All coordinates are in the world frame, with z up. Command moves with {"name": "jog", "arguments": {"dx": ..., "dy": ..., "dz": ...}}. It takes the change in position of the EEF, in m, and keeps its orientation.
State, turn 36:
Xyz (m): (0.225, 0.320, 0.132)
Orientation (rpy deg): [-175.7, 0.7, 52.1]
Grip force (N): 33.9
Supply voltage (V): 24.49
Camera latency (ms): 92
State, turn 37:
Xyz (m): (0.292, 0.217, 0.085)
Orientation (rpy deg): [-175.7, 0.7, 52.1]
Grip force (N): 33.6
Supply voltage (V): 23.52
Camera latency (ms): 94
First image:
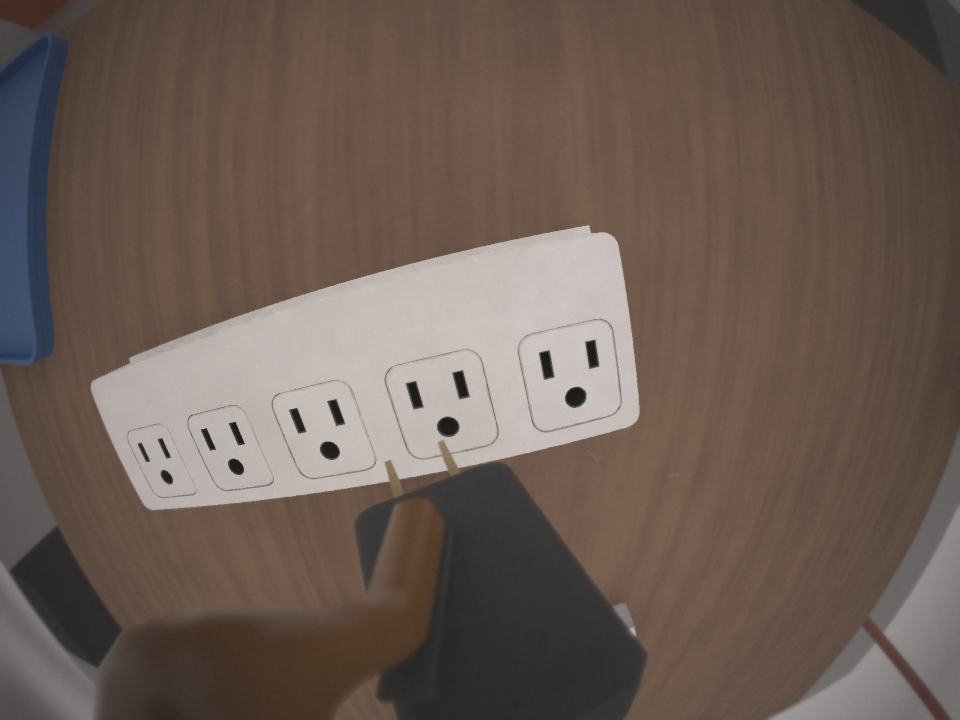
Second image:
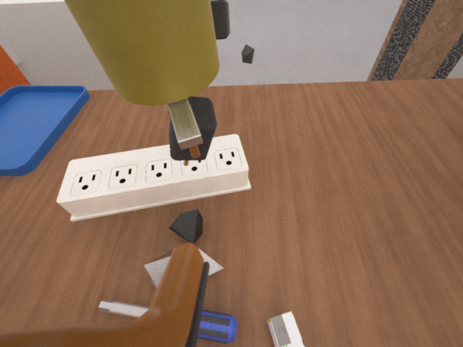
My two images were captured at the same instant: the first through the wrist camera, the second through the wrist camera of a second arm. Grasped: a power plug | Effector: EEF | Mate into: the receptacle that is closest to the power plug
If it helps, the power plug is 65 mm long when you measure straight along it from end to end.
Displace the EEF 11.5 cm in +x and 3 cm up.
{"name": "jog", "arguments": {"dx": 0.115, "dy": 0.000, "dz": 0.030}}
